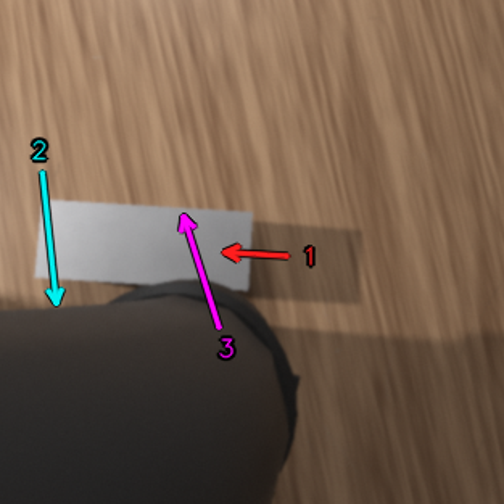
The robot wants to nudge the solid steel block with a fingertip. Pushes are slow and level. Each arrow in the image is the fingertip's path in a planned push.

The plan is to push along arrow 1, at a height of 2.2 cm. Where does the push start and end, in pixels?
From (287, 256) to (225, 252)

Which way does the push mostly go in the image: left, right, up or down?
left

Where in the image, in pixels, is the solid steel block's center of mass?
(151, 246)

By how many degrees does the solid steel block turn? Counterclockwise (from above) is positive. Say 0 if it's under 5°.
0
